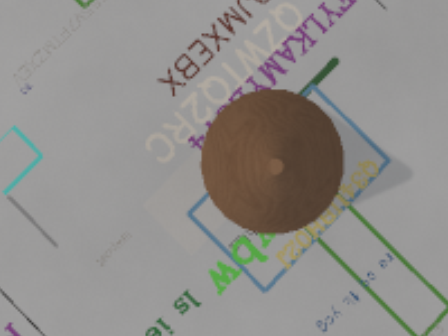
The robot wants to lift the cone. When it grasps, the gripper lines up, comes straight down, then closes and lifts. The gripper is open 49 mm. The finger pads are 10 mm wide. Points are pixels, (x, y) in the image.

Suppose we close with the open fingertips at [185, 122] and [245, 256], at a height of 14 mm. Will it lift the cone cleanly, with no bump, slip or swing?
No.
